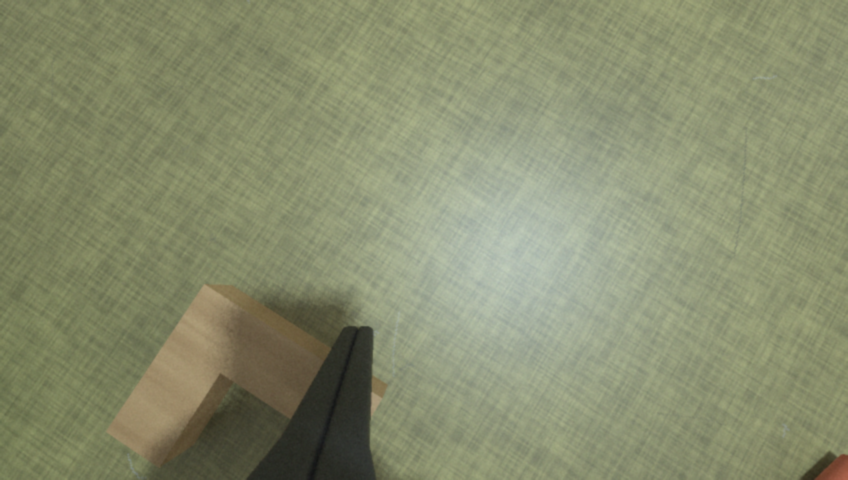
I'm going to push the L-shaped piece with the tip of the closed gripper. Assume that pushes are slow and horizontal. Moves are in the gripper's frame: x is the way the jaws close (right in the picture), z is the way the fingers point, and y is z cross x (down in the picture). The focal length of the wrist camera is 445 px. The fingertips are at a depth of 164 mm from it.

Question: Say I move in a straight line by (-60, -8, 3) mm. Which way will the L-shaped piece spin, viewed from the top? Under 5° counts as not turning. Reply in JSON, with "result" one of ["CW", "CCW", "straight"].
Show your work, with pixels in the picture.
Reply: The push goes from (358, 331) to (198, 308).
In the picture, it goes mostly left.
The center of mass is at (250, 373).
The push's line passes above the center of mass.
Pushing left, above the center of mass, turns it counterclockwise.
Answer: {"result": "CCW"}
